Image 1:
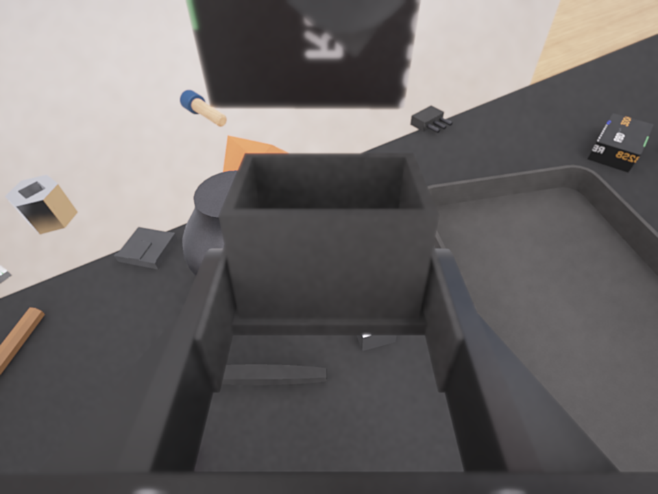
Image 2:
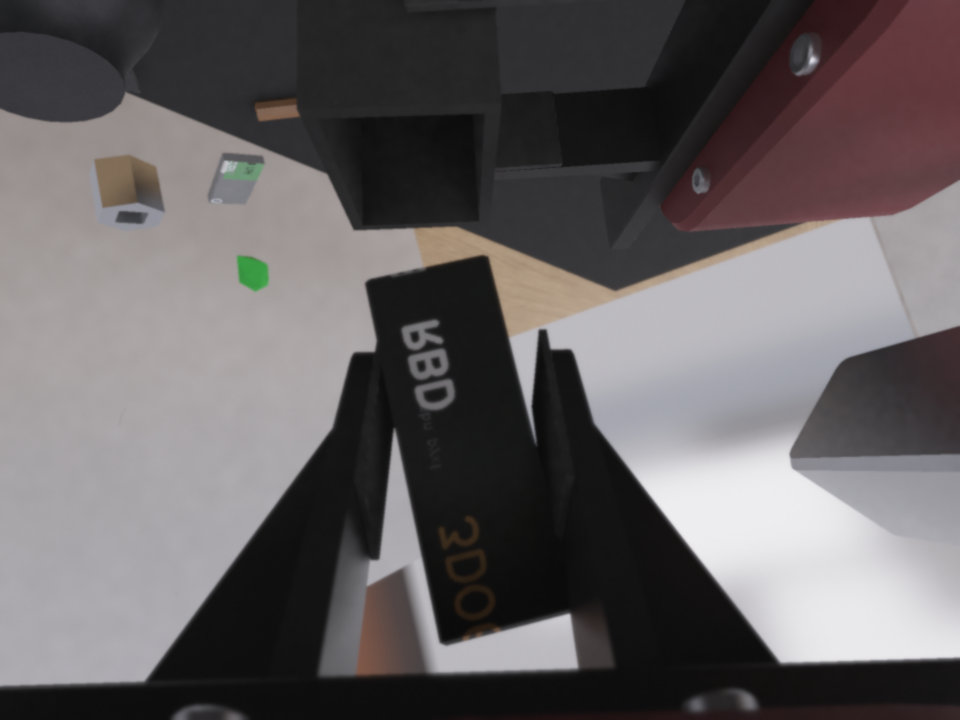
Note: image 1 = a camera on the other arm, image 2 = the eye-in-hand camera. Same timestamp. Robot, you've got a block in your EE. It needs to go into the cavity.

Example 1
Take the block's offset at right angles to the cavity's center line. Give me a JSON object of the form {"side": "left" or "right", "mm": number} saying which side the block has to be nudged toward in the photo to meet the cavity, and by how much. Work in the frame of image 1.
{"side": "right", "mm": 3.2}
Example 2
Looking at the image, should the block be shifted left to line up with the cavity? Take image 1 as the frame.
No
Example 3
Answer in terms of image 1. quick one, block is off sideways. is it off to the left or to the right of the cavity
to the left
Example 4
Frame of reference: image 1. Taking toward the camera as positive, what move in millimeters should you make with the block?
-2.1 mm
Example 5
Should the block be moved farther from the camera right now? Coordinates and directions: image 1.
Yes
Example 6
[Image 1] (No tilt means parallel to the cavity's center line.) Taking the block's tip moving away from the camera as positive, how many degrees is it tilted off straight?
10°
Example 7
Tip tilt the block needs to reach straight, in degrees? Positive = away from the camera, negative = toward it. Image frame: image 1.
-10°
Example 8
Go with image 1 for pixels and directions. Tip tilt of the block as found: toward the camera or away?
As found, the tip is tilted 10° away from the camera.
